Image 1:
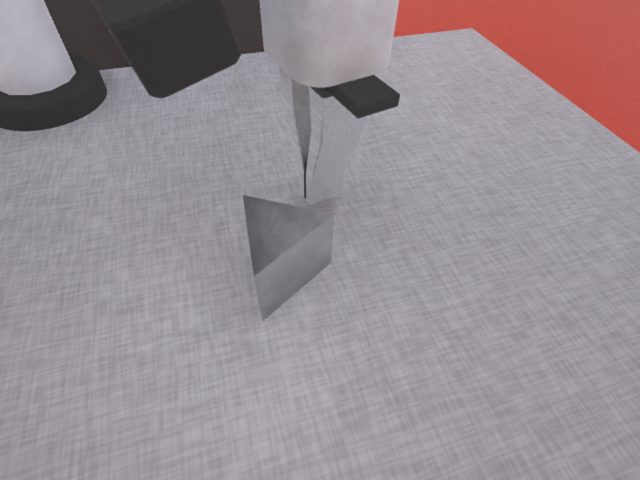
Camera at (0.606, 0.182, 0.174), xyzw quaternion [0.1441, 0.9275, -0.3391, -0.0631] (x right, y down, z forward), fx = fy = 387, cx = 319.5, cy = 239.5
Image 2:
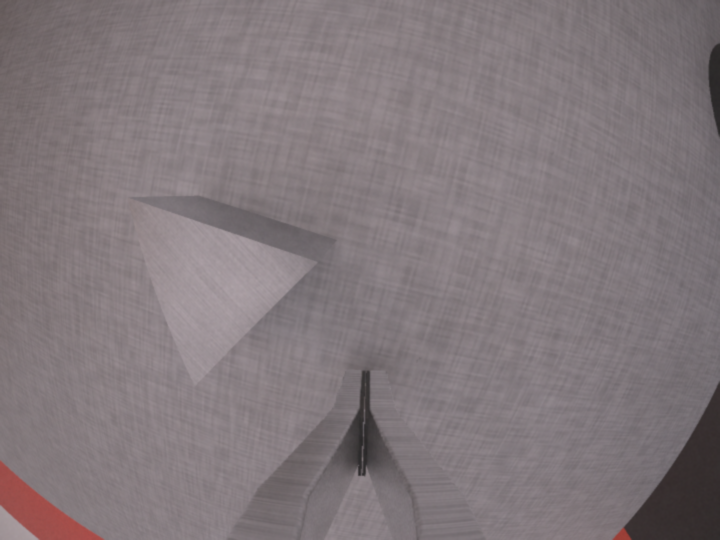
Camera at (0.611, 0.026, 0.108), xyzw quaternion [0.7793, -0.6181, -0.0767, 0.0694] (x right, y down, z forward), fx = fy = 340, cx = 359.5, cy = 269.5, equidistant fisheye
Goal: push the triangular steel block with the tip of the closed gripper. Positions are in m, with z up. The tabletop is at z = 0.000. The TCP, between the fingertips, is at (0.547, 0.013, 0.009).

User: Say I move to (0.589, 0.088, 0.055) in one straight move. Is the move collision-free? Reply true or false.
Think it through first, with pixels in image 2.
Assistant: Path of the gripper's tip: (364, 398) to (69, 251)
Height above the table: 0.009 m to 0.055 m
After 0.036 m, a finger hits the triangular steel block at (231, 346).
Answer: false

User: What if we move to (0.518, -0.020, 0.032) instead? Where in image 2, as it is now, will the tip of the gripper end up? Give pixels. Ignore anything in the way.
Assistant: (436, 513)

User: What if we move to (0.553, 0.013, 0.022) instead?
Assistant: (368, 406)

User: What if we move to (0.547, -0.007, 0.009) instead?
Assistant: (420, 409)
